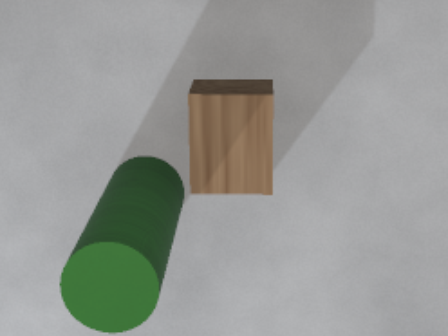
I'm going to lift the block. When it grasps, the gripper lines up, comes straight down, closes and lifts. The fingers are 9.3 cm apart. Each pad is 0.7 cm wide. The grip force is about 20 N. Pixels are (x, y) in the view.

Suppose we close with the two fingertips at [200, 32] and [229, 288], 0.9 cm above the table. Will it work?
Yes
